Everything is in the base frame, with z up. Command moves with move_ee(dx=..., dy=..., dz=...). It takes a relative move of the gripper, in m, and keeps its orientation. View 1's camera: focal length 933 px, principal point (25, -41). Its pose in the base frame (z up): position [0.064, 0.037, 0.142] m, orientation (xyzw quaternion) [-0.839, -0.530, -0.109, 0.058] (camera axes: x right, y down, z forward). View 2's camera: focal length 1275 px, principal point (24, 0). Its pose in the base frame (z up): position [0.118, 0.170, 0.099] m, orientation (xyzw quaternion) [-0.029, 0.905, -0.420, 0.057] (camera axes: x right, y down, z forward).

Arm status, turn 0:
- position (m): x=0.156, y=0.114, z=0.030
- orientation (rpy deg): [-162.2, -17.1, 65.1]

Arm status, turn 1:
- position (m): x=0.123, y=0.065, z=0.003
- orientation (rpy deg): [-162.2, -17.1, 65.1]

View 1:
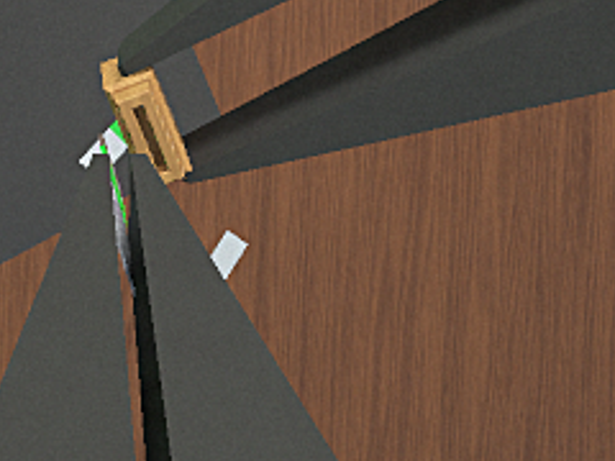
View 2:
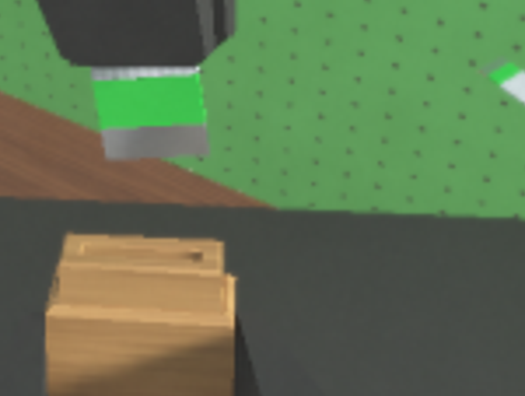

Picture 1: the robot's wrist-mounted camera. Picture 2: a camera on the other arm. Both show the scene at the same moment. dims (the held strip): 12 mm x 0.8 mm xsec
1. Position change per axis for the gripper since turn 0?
x=-0.033, y=-0.049, z=-0.027
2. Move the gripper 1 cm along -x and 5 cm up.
move_ee(dx=-0.010, dy=0.000, dz=0.050)
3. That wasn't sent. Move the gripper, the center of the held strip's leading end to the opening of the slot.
move_ee(dx=0.002, dy=0.010, dz=-0.005)
